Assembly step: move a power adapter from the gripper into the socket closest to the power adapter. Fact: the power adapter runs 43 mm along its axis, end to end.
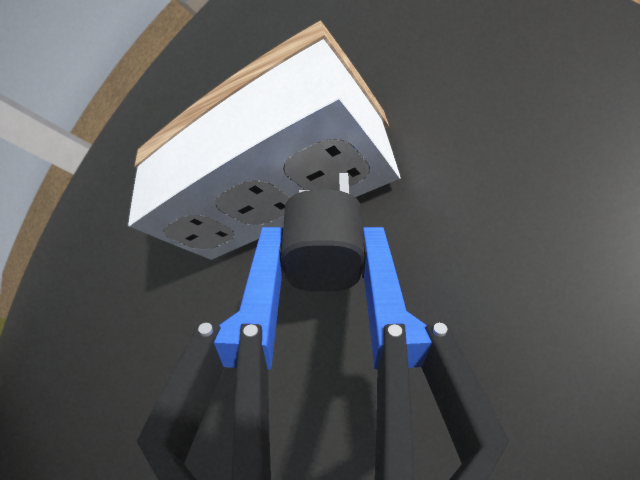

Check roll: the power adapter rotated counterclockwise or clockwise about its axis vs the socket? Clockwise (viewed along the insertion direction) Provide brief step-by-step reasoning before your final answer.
Across its tip, its midline runs from (299, 191) to (346, 191)
Matched to the socket, that would run from (303, 199) to (343, 183)
So it's rolled about 31° clockwise
So: Clockwise
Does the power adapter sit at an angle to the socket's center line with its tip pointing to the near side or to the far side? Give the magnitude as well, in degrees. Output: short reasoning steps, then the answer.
If it were straight, the power adapter would be seen about 56° from end-on
It's seen about 50° from end-on
Its back end leans 56 - 50 = 6° to the near side, so its tip points to the far side
So: 6 degrees to the far side
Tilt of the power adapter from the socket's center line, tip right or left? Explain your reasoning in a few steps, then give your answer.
Tip at (322, 191)
30 mm back along its center line: (322, 244)
If it were straight, that would be at (332, 247)
The difference has a component of 8.5 px left
At about 2.25 px/mm, that's 8.5 / 2.25 = 3.8 mm
Its back end leans asin(3.8 / 30) = 7° that way, so its tip points right
So: Right
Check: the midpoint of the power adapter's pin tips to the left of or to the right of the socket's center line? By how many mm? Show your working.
Tip at (322, 191), socket at (327, 169)
Gap along the axis ≈ 13.5 mm
Pushed straight in, it lands at (319, 170)
Its miss has a component of 8.5 px left
Scale that way ≈ 1.97 px/mm
Offset = 8.5 / 1.97 = 4.3 mm
So: 4.3 mm left
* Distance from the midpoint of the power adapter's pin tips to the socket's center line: 4.5 mm
